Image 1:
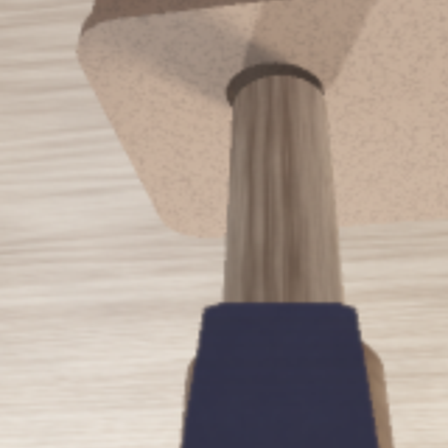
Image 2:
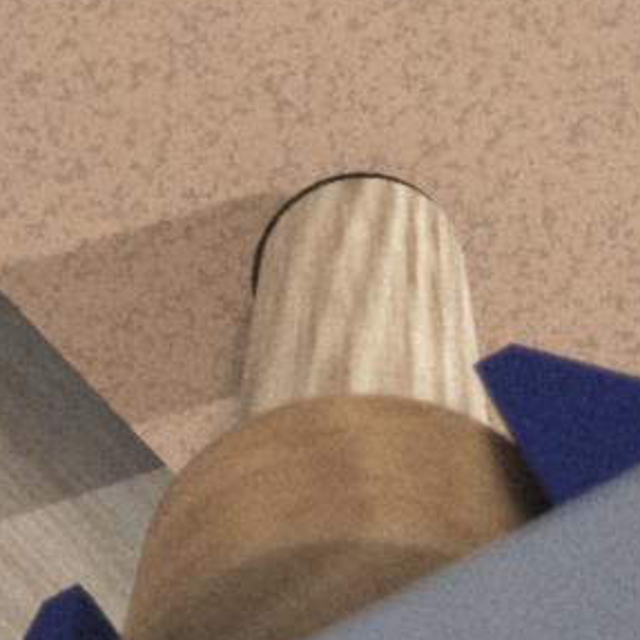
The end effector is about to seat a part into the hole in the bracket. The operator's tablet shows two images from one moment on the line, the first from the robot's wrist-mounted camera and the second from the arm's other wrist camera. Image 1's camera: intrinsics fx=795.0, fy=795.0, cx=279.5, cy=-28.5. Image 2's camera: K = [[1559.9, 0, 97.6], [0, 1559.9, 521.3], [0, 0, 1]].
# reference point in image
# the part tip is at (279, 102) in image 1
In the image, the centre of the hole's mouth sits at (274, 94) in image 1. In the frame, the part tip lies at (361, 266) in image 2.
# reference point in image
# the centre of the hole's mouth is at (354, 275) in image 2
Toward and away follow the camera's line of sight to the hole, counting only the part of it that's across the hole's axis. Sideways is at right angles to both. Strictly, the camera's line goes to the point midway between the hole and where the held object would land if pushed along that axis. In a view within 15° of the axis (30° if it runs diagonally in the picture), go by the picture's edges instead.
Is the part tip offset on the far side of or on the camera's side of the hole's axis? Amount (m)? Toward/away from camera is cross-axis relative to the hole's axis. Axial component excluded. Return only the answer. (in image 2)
Camera's side, 0.001 m
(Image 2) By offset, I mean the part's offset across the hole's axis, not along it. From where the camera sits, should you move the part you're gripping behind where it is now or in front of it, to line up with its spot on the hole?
Behind
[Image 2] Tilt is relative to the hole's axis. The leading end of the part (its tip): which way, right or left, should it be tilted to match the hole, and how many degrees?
Left, 9°
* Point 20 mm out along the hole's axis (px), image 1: (274, 205)
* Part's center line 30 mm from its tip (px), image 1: (282, 262)
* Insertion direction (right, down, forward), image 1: [0.00, -0.68, 0.73]
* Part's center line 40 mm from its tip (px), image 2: (358, 536)
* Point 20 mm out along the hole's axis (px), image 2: (400, 367)
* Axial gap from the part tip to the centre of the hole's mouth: 0.001 m
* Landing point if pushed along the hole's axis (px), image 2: (359, 262)
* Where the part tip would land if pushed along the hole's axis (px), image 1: (279, 97)
